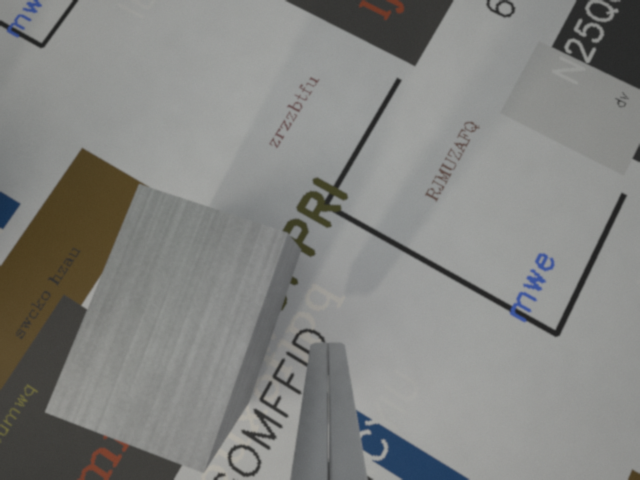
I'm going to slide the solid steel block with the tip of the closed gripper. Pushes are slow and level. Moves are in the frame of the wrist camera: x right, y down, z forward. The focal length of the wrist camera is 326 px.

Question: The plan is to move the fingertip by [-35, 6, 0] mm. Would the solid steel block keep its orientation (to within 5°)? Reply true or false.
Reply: false

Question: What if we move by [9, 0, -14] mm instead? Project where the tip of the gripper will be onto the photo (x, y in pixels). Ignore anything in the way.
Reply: [357, 362]
